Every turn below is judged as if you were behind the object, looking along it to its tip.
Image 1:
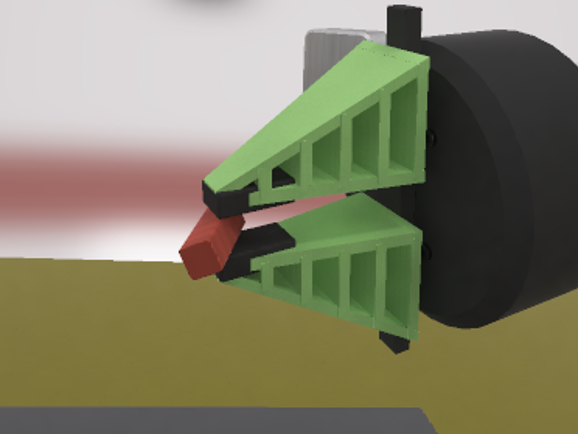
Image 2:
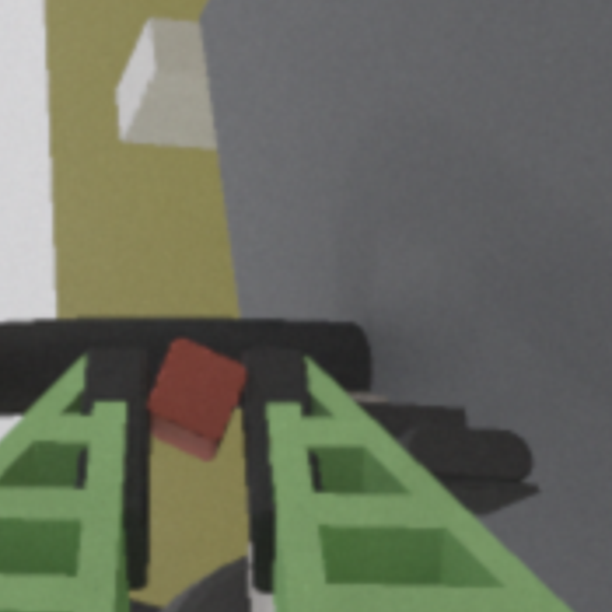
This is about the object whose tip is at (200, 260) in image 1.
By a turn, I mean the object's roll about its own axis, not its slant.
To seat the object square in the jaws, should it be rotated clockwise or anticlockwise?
anticlockwise
